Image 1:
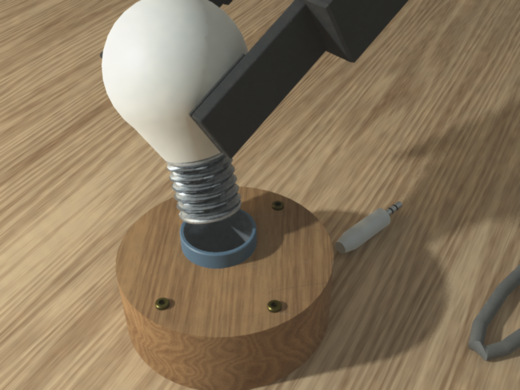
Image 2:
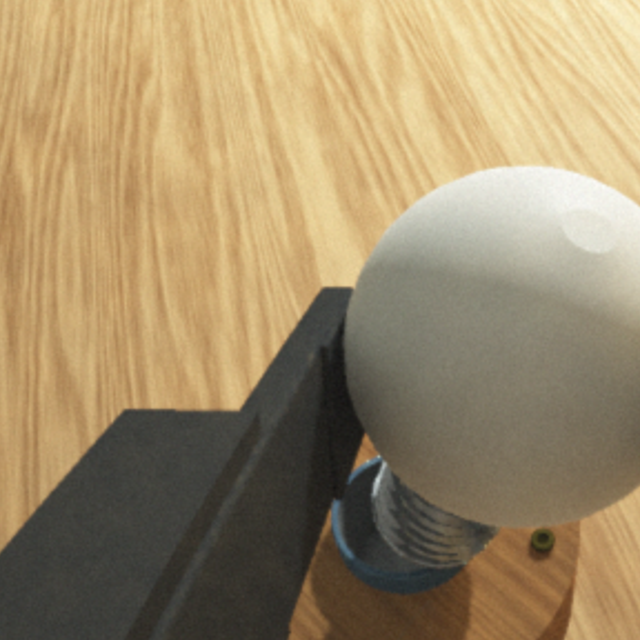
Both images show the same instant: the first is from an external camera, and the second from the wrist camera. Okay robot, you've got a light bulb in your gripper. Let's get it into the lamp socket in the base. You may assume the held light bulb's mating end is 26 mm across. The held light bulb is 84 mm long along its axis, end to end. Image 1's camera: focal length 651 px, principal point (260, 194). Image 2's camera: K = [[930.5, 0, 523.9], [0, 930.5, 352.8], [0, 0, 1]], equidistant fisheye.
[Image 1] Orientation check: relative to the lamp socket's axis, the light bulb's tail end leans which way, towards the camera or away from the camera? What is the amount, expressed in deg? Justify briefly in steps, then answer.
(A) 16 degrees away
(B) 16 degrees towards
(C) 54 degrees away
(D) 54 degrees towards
If it were straight, the light bulb would be seen about 51° from end-on
It's seen about 67° from end-on
Its tail end leans 67 - 51 = 16° away from the camera, so its lower end points towards the camera
Answer: A

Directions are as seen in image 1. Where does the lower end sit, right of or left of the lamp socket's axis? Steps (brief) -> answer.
Lower end at (211, 211), lamp socket at (218, 228)
Gap along the axis ≈ 3.9 mm
Pushed straight in, it lands at (211, 218)
Its miss has a component of 5.4 px left
Scale that way ≈ 2.52 px/mm
Offset = 5.4 / 2.52 = 2.1 mm
Answer: left

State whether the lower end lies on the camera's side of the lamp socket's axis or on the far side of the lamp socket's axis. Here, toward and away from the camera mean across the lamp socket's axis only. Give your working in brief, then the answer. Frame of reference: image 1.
Image 1: lower end at (211, 211), lamp socket at (218, 228)
Image 2: lower end at (433, 511), lamp socket at (403, 512)
Let g be the gap along the axis, d the offset away from image 1's camera, and s the offset to the right in image 1
s ≈ -2.2 mm
In image 1 it looks 7.2 mm out along the axis: 0.76 g + 0.66 d = 7.2
In image 2 it looks -1.2 mm out along the axis: 0.5 g - 0.66 d - 0.56 s = -1.2
Solving: g = 3.8 mm, d = 6.6 mm
Answer: far side

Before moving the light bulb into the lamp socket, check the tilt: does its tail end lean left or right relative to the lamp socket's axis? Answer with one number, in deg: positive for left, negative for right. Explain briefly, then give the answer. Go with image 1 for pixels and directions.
Lower end at (211, 211)
50 mm back along its center line: (182, 89)
If it were straight, that would be at (202, 101)
The difference has a component of 20.2 px left
At about 2.79 px/mm, that's 20.2 / 2.79 = 7.2 mm
Its tail end leans asin(7.2 / 50) = 8° that way, so its lower end points right
Answer: +8
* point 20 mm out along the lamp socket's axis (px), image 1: (215, 188)
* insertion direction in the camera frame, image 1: [0.02, 0.79, 0.62]
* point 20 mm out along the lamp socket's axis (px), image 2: (391, 460)
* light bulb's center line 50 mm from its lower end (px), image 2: (508, 375)
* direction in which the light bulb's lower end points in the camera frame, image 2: [-0.31, 0.56, 0.77]
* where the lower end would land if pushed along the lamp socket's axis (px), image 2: (434, 520)
